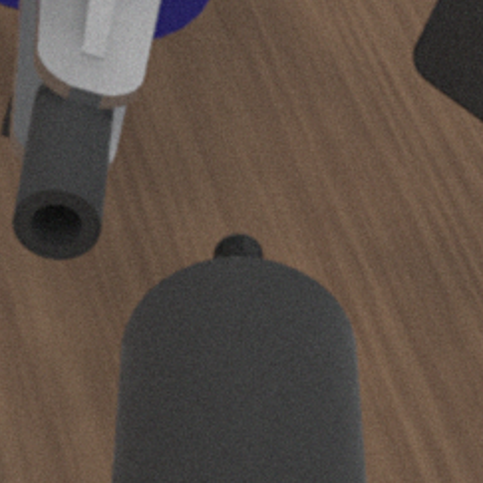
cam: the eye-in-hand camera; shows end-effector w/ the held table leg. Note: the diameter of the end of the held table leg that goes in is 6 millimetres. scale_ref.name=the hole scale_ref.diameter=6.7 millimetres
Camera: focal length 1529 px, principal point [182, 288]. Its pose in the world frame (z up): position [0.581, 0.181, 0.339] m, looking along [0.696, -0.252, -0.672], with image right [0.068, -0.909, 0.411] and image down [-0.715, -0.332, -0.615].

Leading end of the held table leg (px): [238, 254]
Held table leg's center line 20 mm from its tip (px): [238, 347]
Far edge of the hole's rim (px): [56, 246]
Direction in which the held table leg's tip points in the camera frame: [0.03, -0.51, 0.86]
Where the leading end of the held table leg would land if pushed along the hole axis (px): [238, 200]

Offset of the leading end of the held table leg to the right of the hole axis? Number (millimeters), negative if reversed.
22.1

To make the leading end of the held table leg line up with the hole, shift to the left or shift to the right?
Left

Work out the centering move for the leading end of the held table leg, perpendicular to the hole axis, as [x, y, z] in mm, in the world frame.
[-1.4, 18.6, -13.3]

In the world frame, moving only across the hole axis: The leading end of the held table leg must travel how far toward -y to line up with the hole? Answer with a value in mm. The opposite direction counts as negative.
-18.6

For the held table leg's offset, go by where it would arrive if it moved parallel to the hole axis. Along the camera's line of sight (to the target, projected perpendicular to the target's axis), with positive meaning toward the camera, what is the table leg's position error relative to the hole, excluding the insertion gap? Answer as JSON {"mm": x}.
{"mm": 6.0}

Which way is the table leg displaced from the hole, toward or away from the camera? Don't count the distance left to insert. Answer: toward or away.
toward

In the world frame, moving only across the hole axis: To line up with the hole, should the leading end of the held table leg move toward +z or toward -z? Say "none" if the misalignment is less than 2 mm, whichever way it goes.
-z

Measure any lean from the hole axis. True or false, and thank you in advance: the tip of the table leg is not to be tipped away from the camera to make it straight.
True

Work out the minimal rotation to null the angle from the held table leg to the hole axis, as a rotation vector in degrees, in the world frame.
[0, -8, 4]
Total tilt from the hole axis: 9°
